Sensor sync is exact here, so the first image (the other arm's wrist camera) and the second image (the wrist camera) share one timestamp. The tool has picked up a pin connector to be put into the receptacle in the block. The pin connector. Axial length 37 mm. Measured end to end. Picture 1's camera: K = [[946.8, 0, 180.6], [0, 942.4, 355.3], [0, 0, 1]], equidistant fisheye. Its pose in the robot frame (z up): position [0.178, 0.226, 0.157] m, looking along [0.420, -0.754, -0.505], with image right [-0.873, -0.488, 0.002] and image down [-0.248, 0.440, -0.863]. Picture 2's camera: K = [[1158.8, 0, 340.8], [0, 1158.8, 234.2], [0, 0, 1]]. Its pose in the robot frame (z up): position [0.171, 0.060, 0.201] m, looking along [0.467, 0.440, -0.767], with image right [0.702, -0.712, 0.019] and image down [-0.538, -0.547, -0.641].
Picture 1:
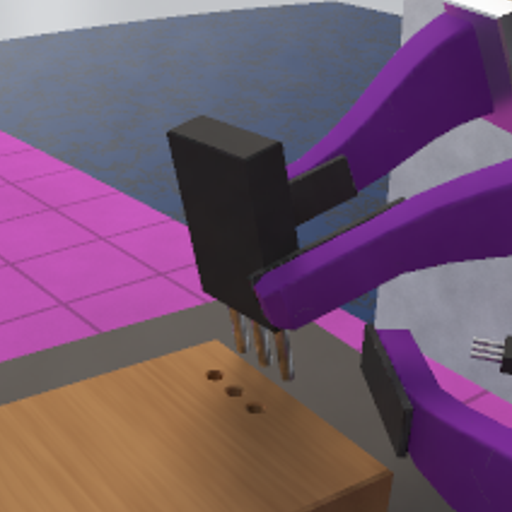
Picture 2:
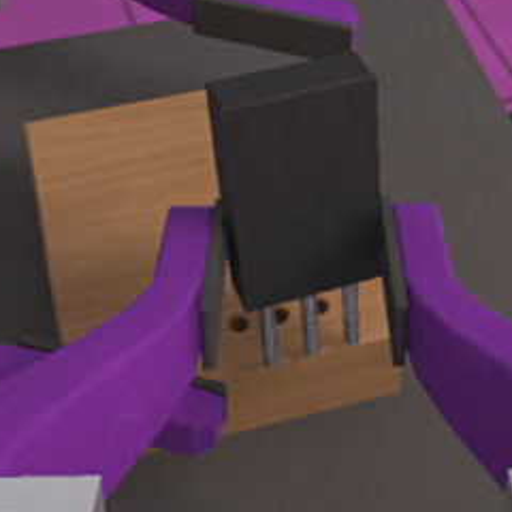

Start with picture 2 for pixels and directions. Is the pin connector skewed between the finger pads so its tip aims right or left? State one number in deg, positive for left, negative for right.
-3
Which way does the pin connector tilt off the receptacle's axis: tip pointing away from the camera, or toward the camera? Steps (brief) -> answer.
If it were straight, the pin connector would be seen about 34° from end-on
It's seen about 47° from end-on
Its tail end leans 47 - 34 = 13° away from the camera, so its tip points toward the camera
Answer: toward
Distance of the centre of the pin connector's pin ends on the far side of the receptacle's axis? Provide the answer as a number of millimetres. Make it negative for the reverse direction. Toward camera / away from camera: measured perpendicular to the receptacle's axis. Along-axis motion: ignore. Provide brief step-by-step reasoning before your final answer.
Picture 2: tip at [312, 350], receptacle at [278, 314]
Picture 1: tip at [265, 362], receptacle at [234, 391]
Let g be the gap along the axis, d the offset away from picture 2's camera, and s the offset to the right in picture 2
s ≈ 4.1 mm
In picture 2 it looks -4.5 mm out along the axis: 0.59 g + 0.81 d - 0.02 s = -4.5
In picture 1 it looks 4.3 mm out along the axis: 0.84 g - 0.2 d + 0.5 s = 4.3
Solving: g = 1.2 mm, d = -6.3 mm
Answer: -6.3
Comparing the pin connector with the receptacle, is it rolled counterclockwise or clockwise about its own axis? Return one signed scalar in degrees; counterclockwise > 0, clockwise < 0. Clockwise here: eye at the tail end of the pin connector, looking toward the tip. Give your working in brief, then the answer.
Across its tip, its midline runs from [264, 364] to [359, 337]
Matched to the receptacle, that would run from [263, 362] to [360, 339]
So it's rolled about 4° counterclockwise
Answer: +4
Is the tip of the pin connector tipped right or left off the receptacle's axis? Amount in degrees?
3° right
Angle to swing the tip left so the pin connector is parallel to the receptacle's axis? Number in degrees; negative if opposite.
+3
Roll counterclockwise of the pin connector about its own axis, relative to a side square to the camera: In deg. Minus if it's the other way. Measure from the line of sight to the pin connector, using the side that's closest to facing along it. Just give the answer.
+16
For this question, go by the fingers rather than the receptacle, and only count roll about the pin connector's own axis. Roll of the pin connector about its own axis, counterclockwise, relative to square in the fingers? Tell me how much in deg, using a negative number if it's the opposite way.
+18
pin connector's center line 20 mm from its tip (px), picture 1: [243, 248]
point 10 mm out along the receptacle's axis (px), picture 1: [237, 329]
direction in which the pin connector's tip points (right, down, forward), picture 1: [0.20, 0.78, 0.59]
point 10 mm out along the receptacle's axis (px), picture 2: [276, 264]
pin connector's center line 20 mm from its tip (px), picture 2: [301, 216]
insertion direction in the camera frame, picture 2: [-0.02, 0.64, 0.77]
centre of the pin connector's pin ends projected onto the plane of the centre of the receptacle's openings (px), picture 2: [312, 356]
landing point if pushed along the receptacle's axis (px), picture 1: [265, 370]
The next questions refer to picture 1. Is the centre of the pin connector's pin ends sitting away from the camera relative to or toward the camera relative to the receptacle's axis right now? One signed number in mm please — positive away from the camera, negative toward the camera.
+6.2
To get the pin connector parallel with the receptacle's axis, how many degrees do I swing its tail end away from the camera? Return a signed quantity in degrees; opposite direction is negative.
+8
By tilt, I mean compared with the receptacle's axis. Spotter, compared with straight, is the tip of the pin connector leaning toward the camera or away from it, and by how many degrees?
Away from the camera, 8°
